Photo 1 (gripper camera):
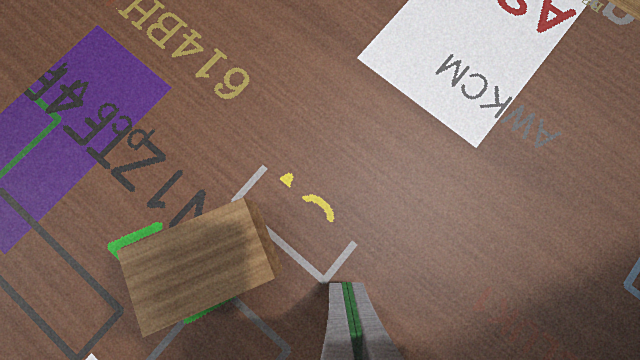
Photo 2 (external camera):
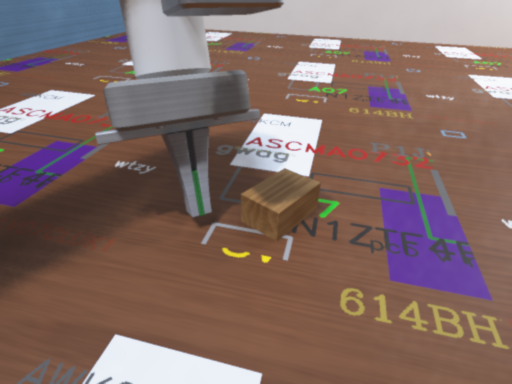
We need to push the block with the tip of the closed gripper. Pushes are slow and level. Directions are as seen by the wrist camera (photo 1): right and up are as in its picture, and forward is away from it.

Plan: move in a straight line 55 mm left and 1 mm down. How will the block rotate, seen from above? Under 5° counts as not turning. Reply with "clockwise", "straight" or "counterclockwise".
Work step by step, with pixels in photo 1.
The push goes from (346, 300) to (206, 302).
In photo 1, it goes mostly left.
The center of mass is at (207, 260).
The push's line passes below the center of mass.
Pushing left, below the center of mass, turns it clockwise.
Answer: clockwise
